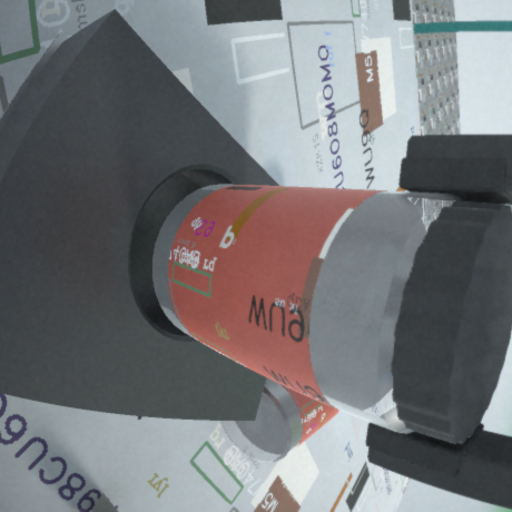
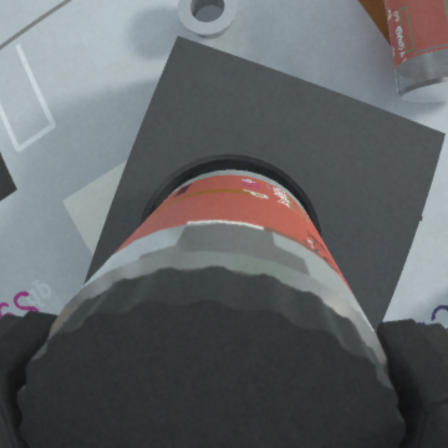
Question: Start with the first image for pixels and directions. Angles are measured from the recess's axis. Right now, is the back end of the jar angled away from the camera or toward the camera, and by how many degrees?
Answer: Toward the camera, 9 degrees

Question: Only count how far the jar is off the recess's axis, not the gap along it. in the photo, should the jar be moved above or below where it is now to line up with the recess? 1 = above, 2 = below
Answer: 1

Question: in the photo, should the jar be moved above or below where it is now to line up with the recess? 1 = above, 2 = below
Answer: 1
